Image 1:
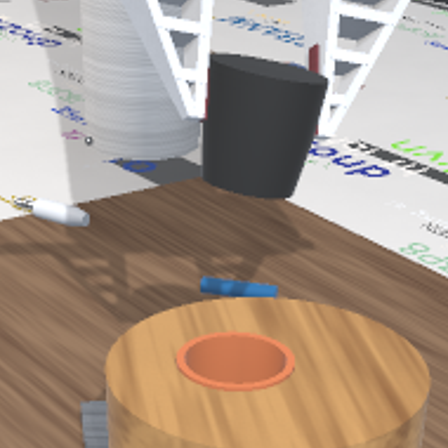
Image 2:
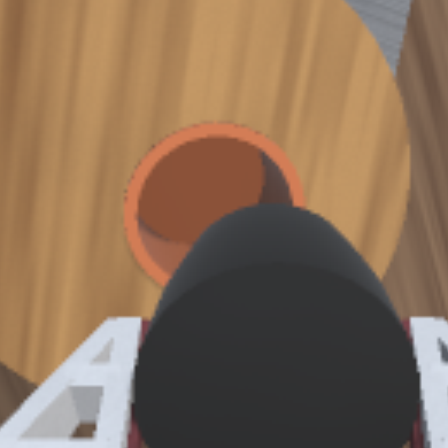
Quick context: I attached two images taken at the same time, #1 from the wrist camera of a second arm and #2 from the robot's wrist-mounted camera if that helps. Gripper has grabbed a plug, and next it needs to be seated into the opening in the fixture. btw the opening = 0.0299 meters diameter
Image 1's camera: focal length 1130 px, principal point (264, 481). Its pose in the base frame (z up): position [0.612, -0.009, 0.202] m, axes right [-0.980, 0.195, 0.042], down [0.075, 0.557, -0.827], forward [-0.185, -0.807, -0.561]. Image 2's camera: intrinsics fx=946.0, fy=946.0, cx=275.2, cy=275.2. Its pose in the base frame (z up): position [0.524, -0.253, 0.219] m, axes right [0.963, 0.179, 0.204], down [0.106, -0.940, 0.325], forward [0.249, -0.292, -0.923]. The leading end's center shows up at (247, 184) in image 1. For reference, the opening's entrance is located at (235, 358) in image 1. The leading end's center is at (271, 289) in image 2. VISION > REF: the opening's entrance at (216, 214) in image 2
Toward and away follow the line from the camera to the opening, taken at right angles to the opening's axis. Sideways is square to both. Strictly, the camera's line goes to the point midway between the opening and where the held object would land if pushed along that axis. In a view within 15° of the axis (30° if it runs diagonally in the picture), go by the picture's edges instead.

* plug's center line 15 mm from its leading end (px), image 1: (258, 126)
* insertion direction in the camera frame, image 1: [-0.04, 0.83, 0.56]
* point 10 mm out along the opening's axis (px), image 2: (224, 228)
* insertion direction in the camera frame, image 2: [-0.20, -0.33, 0.92]
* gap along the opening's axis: 0.0534 m
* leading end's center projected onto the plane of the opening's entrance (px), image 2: (215, 193)
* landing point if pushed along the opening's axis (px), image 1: (241, 364)

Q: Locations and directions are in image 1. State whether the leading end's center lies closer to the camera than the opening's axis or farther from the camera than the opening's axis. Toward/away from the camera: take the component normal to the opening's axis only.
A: closer

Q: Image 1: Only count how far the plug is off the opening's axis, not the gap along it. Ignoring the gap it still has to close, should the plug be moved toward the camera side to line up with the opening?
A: No

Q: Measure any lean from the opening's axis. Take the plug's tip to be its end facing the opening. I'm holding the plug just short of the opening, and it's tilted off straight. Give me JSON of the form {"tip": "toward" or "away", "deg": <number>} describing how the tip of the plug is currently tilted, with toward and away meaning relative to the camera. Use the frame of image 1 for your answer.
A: {"tip": "toward", "deg": 6}

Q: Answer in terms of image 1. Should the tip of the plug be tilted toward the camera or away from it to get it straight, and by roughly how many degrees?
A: Away from the camera, 6°

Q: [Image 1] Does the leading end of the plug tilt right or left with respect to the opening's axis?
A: left

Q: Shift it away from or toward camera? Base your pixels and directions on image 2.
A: Away

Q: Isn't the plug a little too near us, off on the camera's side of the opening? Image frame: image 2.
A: Yes

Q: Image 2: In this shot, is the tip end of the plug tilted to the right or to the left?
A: It's tilted to the right.

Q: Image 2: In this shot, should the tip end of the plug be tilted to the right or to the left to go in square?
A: It should be tilted to the left.
